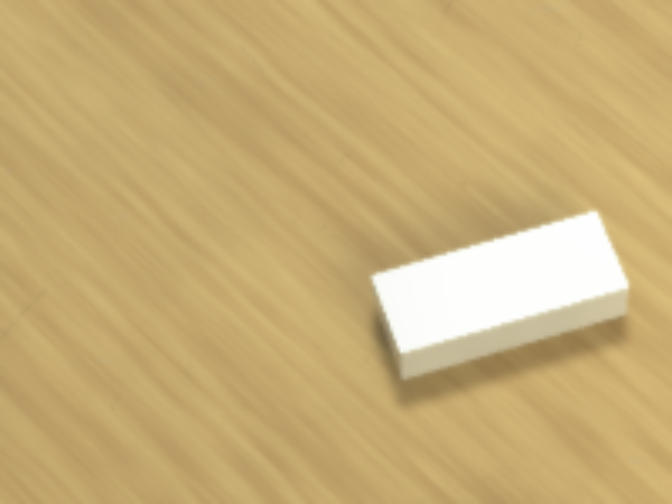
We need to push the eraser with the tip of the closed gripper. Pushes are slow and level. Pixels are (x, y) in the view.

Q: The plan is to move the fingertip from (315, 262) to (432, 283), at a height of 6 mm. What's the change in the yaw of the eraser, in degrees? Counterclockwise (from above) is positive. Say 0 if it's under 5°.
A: 10
